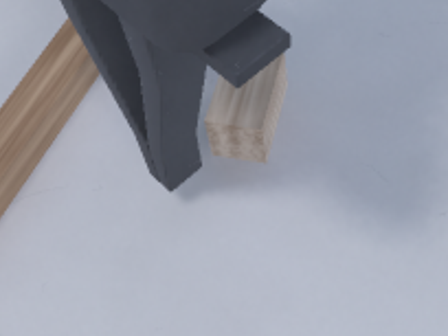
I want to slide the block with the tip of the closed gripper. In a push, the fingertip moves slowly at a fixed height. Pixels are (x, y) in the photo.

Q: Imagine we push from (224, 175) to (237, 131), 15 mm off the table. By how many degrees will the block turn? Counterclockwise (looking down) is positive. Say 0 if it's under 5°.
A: 0
